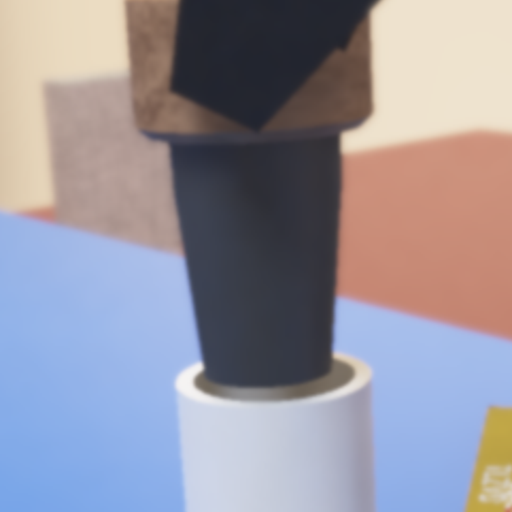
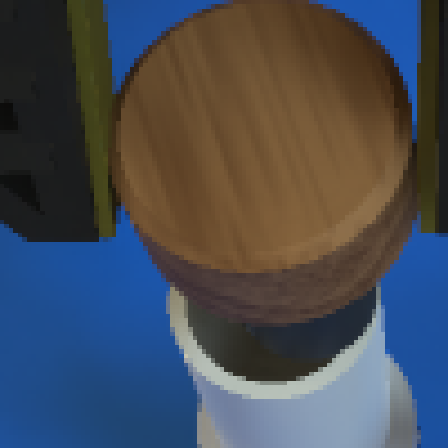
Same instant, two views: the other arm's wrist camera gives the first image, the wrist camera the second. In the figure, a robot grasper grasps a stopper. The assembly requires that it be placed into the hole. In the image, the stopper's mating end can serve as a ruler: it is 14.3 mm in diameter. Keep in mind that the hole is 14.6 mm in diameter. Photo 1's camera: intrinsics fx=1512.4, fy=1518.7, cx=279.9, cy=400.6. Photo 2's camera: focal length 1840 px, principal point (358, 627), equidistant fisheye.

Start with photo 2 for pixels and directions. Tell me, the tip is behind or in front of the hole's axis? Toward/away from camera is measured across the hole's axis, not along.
In front
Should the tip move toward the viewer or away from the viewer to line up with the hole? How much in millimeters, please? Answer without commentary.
Away, 1.0 mm
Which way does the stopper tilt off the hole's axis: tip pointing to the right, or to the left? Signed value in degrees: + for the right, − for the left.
2
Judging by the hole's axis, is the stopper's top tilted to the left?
Yes
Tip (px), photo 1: (268, 370)
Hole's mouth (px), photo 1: (274, 376)
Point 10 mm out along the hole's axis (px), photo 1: (267, 266)
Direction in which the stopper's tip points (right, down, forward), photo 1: [0.05, 0.96, 0.28]
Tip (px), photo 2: (308, 295)
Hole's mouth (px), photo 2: (274, 298)
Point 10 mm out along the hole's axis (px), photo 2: (262, 253)
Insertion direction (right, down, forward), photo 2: [0.04, 0.17, 0.98]
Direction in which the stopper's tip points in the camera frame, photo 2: [0.08, 0.17, 0.98]
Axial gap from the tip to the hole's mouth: 1.4 mm
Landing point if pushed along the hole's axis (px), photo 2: (310, 301)
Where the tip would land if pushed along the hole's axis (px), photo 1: (269, 386)
